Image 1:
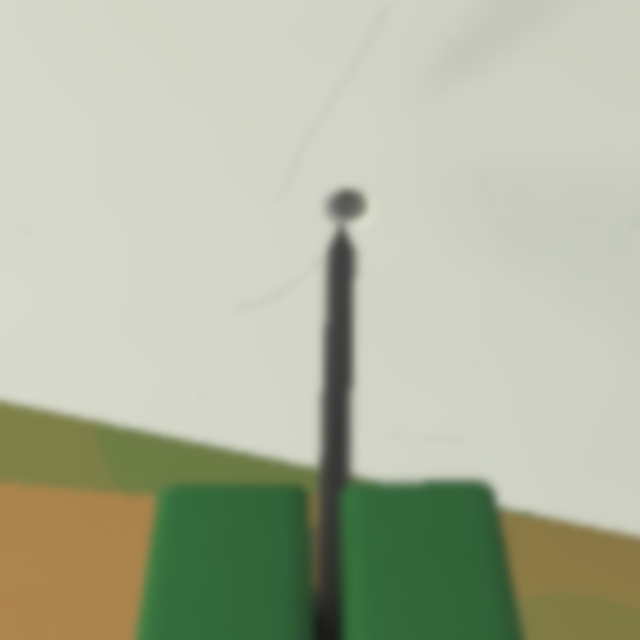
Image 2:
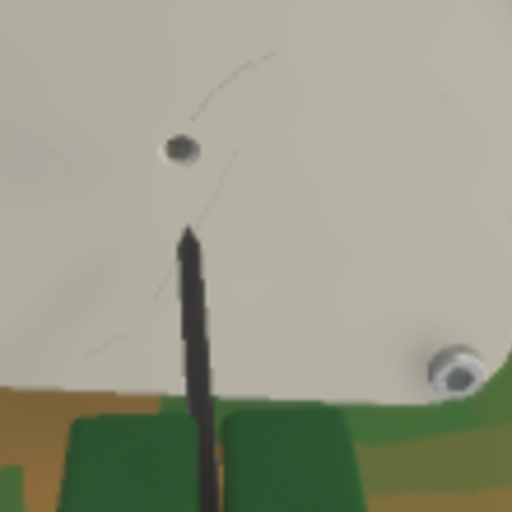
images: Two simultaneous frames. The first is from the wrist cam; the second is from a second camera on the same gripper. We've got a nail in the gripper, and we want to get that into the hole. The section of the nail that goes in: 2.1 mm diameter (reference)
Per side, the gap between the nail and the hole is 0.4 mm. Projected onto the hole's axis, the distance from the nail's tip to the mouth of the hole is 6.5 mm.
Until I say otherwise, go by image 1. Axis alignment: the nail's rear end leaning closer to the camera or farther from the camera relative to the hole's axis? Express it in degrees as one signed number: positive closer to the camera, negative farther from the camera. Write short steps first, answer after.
If it were straight, the nail would be seen about 35° from end-on
It's seen about 38° from end-on
Its rear end leans 38 - 35 = 3° farther from the camera, so its tip points closer to the camera
=> -3
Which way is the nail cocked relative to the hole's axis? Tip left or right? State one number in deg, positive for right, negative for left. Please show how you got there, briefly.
Tip at [341, 224]
30 mm back along its center line: [333, 530]
If it were straight, that would be at [296, 508]
The difference has a component of 40.3 px right
At about 16.62 px/mm, that's 40.3 / 16.62 = 2.4 mm
Its rear end leans asin(2.4 / 30) = 5° that way, so its tip points left
=> -5
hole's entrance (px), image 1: [348, 208]
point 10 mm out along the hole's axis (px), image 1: [336, 289]
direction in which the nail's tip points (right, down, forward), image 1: [0.04, -0.66, 0.75]
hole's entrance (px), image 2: [179, 151]
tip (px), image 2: [187, 226]
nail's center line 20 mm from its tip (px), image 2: [198, 381]
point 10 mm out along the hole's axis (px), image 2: [192, 223]
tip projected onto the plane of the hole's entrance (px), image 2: [179, 179]
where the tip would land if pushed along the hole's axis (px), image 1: [350, 172]
